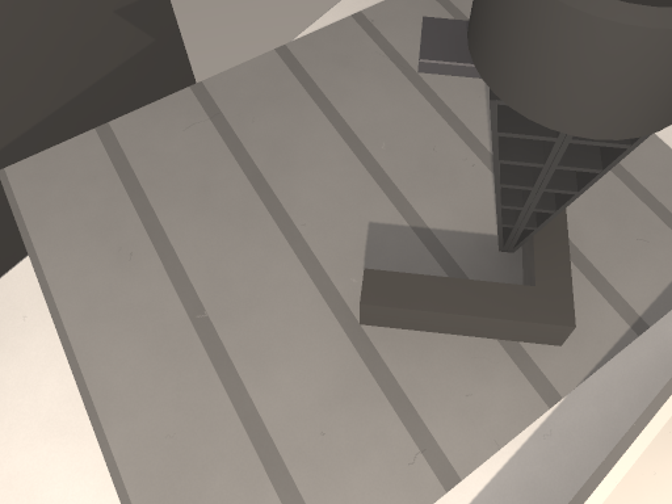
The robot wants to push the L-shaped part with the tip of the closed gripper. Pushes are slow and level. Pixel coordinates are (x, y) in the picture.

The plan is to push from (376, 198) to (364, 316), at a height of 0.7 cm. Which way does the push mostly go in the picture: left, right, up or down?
down

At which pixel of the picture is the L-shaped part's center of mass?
(496, 280)

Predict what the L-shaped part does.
It slides, and turns counterclockwise by about 15° (seen from above).
